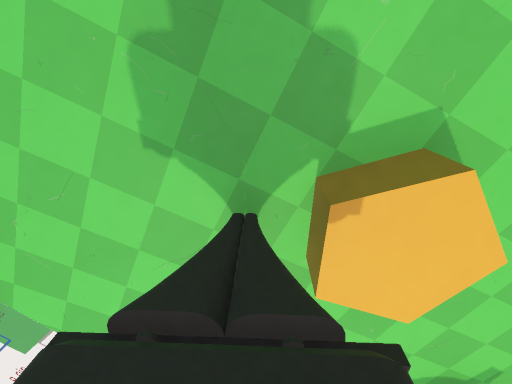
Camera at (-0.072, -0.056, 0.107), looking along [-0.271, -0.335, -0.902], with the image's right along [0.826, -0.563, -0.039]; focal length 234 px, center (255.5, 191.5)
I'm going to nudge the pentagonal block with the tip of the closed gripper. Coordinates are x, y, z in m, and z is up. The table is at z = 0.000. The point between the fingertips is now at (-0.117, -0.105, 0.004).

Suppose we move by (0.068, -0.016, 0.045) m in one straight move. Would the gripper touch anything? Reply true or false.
true
